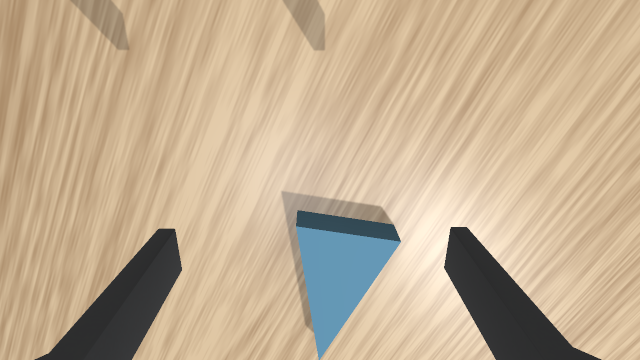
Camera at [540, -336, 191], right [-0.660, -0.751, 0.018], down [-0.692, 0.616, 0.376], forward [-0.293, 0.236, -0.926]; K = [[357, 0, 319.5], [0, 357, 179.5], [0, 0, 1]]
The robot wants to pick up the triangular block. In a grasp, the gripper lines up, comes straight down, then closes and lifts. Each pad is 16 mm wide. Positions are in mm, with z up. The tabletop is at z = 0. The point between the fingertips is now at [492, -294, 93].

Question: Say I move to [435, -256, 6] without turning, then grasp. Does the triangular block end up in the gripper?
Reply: Yes

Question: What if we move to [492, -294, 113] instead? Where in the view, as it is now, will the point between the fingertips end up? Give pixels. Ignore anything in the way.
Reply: [314, 290]

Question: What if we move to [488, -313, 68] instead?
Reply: [358, 190]

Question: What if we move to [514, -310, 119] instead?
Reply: [302, 213]

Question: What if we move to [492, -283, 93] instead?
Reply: [289, 269]
